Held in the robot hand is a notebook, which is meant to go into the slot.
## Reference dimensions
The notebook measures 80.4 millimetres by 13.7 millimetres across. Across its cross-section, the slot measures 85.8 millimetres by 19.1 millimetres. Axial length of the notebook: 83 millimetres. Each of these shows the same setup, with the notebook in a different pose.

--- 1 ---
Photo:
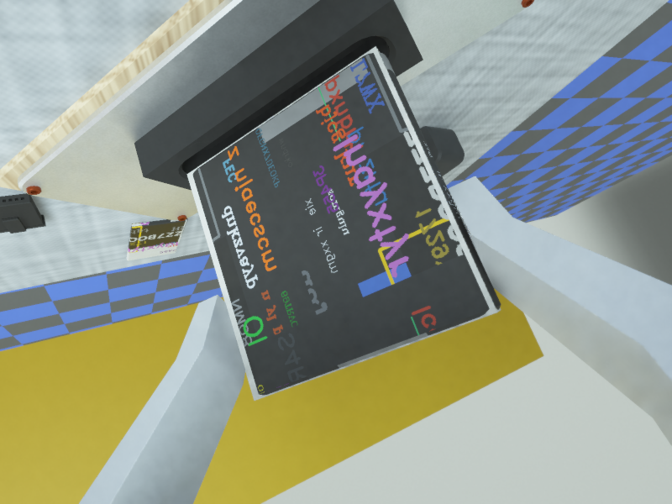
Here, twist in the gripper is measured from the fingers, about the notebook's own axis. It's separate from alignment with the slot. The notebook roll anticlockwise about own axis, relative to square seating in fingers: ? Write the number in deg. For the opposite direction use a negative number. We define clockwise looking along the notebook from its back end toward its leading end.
7

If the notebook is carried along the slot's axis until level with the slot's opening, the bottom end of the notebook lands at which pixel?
[280, 117]

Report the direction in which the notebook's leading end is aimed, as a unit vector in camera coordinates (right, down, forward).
[-0.34, -0.91, 0.24]

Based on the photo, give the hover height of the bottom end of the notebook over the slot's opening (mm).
2

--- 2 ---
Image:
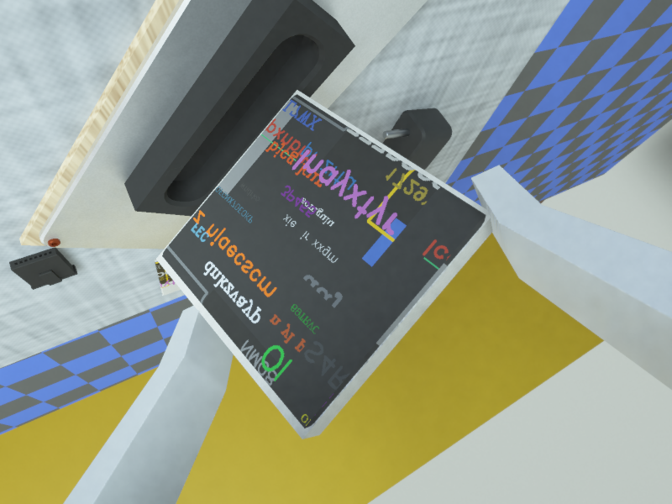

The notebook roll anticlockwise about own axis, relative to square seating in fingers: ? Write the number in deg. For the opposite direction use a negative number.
-2

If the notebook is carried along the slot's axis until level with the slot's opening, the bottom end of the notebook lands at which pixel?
[220, 149]

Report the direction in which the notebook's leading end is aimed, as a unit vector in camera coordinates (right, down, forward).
[-0.67, -0.58, 0.46]

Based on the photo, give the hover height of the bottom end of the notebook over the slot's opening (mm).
15

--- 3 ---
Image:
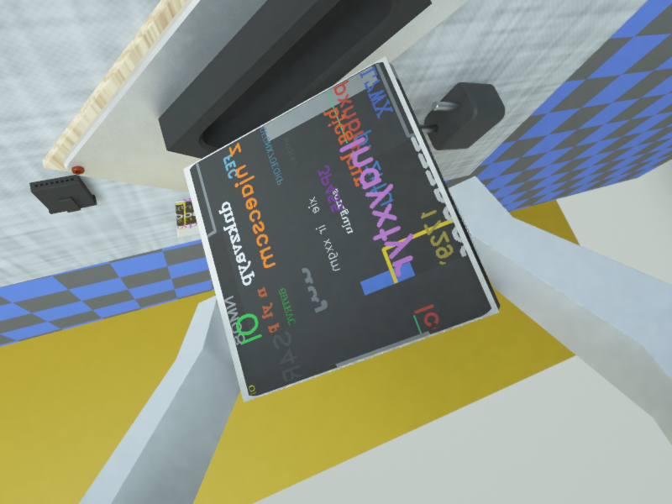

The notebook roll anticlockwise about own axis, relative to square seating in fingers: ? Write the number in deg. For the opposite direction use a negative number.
0

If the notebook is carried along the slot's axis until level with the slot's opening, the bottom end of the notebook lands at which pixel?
[275, 93]

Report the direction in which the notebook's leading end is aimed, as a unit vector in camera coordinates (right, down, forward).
[-0.32, -0.91, 0.27]

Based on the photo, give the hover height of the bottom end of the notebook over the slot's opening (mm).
13

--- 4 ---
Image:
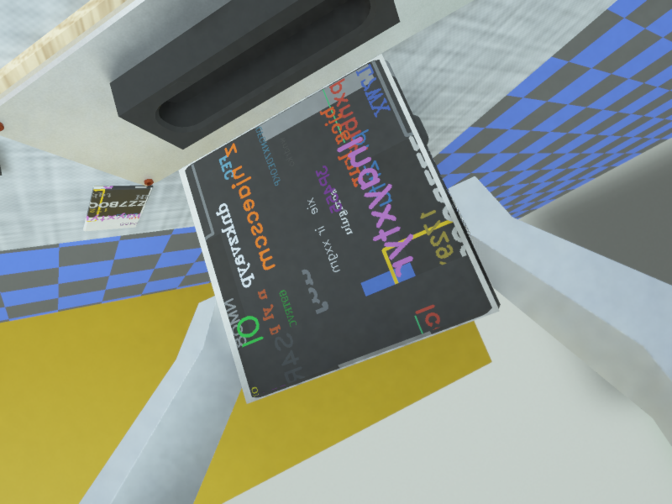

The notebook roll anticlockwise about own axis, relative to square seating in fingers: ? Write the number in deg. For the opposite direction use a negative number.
0

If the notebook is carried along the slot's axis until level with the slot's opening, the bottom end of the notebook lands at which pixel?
[261, 68]

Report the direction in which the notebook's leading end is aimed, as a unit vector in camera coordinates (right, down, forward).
[-0.34, -0.91, 0.24]

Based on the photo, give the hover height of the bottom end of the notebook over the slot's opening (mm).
23

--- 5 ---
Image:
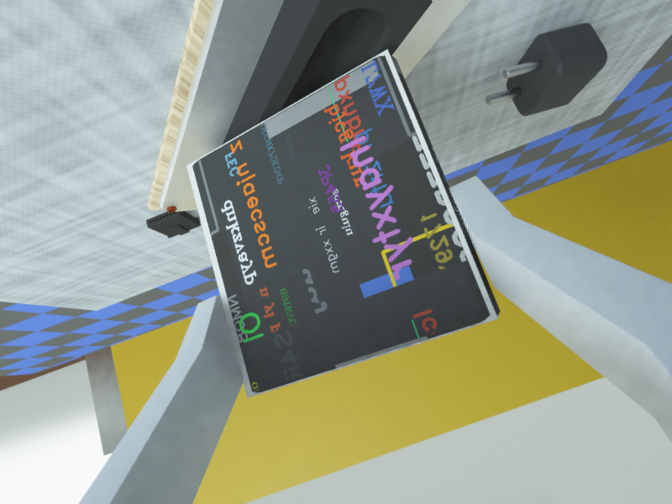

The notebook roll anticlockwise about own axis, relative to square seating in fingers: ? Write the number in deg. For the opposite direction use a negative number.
4

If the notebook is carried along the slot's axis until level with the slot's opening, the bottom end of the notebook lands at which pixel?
[286, 115]

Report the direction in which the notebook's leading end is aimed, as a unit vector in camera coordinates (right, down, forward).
[-0.31, -0.93, 0.22]

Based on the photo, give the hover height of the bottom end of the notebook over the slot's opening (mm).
1

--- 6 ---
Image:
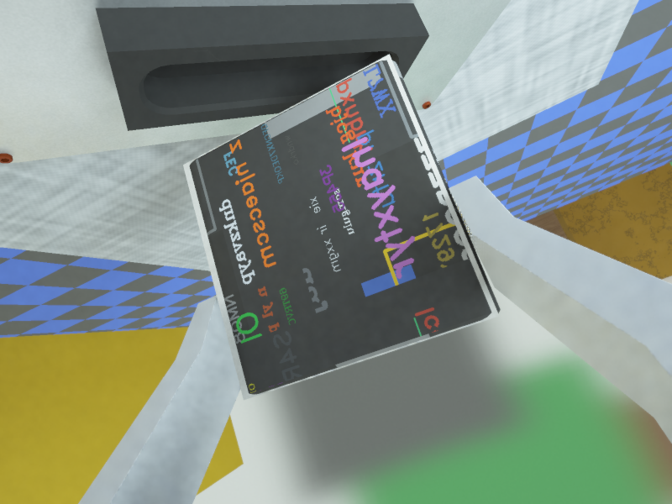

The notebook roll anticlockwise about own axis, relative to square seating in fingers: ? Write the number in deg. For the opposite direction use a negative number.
0

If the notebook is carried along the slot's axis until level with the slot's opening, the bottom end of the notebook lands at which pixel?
[278, 96]

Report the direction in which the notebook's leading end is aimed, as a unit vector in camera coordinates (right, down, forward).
[-0.31, -0.92, 0.24]

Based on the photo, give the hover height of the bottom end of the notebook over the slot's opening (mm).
10

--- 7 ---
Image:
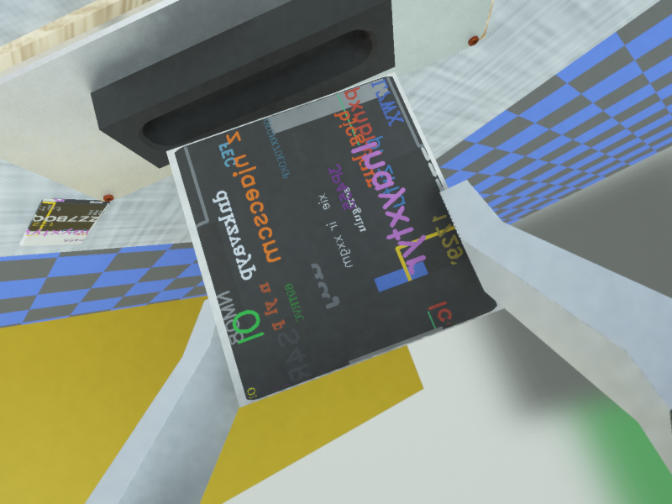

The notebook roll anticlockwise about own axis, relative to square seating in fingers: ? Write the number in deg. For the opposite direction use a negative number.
-18

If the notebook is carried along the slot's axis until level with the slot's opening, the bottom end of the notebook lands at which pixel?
[274, 89]

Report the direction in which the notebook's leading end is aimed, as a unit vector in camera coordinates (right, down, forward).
[-0.34, -0.91, 0.24]

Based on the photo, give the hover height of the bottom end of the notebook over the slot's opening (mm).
13

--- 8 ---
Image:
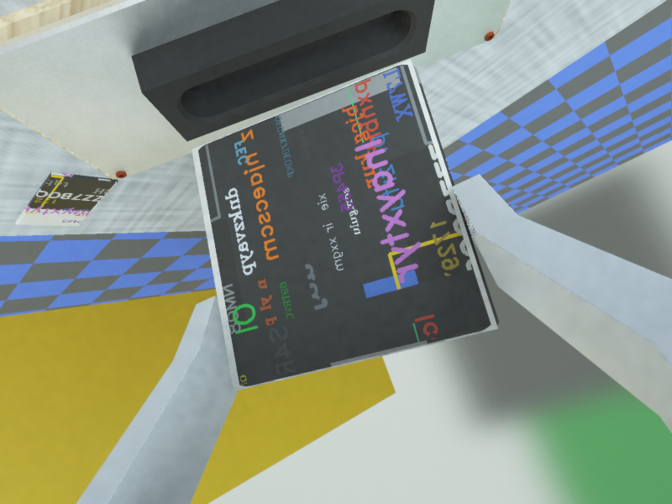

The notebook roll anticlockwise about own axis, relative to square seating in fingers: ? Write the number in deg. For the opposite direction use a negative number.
-3

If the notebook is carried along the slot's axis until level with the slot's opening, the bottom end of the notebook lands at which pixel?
[285, 71]

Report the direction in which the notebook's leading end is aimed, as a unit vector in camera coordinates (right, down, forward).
[-0.23, -0.95, 0.23]

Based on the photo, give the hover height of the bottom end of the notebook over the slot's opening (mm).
18
